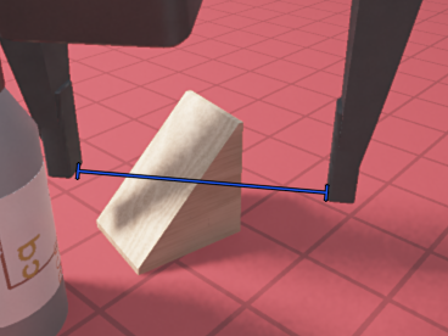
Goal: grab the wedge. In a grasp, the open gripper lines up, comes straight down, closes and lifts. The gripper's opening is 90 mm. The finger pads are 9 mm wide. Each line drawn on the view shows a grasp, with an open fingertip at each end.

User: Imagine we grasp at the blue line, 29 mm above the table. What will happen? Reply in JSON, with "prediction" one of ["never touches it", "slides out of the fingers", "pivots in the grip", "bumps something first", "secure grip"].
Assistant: {"prediction": "slides out of the fingers"}
